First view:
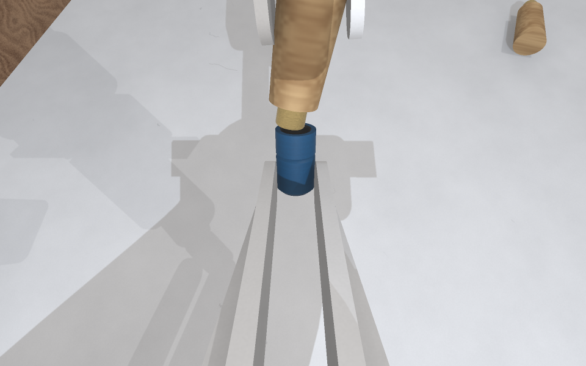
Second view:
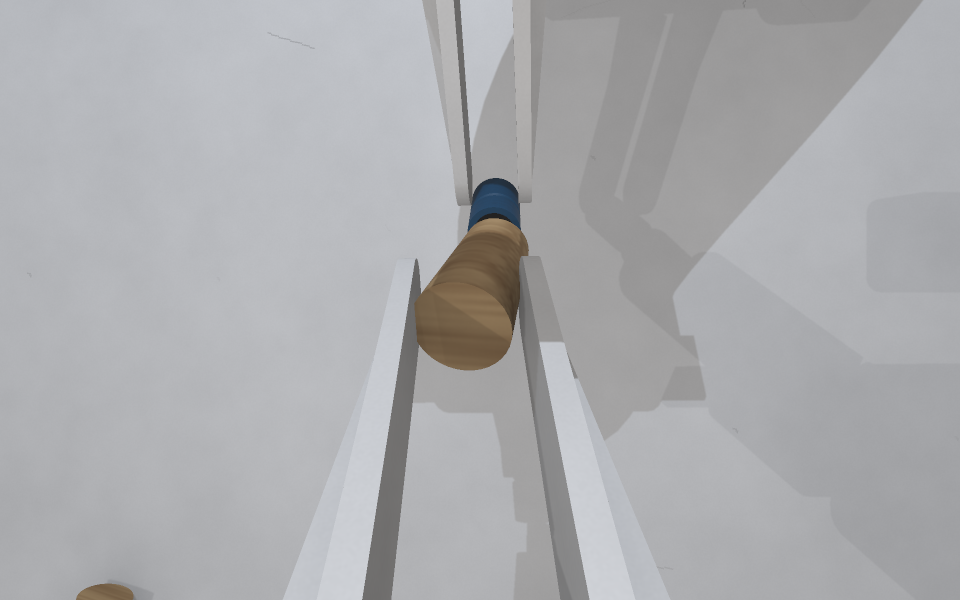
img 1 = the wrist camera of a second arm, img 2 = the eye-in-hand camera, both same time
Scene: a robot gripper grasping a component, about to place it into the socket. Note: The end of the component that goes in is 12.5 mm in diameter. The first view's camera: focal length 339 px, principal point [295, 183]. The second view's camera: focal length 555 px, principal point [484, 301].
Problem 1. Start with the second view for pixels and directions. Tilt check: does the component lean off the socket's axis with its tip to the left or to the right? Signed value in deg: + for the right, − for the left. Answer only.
10
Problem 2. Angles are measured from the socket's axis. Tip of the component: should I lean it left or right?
Left.
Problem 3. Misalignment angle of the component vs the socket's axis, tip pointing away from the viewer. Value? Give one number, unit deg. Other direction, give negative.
1
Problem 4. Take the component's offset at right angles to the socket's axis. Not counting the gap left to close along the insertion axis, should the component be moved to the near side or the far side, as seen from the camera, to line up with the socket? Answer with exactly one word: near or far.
near
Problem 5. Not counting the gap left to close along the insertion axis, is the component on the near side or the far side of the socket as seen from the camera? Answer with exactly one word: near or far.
far
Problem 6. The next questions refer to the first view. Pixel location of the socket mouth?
[295, 128]
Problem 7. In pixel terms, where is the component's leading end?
[289, 124]
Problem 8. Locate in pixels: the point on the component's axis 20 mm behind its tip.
[297, 77]
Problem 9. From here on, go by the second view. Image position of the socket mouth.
[494, 232]
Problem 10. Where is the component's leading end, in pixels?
[501, 236]
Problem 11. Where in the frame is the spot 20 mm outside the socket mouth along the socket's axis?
[492, 260]
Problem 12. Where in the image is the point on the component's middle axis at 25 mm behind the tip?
[486, 271]
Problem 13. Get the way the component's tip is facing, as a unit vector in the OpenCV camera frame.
[0.21, -0.50, 0.84]
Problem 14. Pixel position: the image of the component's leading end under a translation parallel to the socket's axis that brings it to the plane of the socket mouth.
[501, 234]
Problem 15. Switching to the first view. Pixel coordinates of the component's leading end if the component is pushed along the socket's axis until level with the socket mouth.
[289, 127]
